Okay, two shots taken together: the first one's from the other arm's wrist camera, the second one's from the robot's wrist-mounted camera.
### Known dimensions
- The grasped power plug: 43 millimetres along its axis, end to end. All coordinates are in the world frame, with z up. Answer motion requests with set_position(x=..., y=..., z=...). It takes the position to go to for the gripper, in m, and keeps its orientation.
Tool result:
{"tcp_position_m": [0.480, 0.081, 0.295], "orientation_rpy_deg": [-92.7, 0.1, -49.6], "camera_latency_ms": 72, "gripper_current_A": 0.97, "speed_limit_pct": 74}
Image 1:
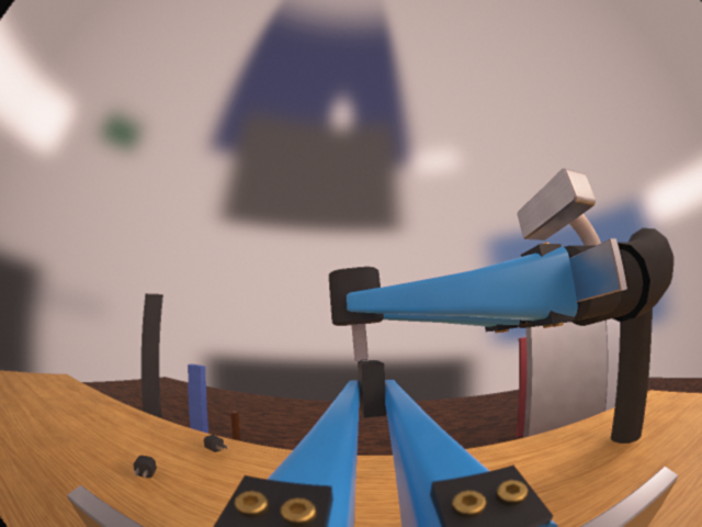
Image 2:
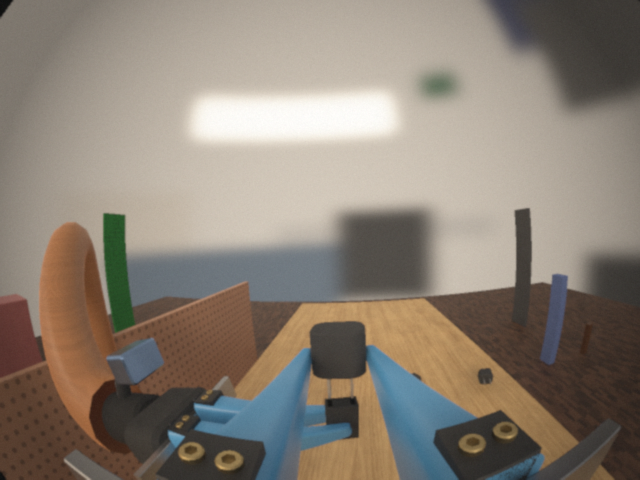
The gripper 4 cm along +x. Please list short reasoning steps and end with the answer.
Now at [0.480, 0.081, 0.295]
Move by [0.040, 0.000, 0.000]
x: 0.480 + 0.040 = 0.520
y: 0.081 + 0.000 = 0.081
z: 0.295 + 0.000 = 0.295
Final answer: set_position(x=0.520, y=0.081, z=0.295)
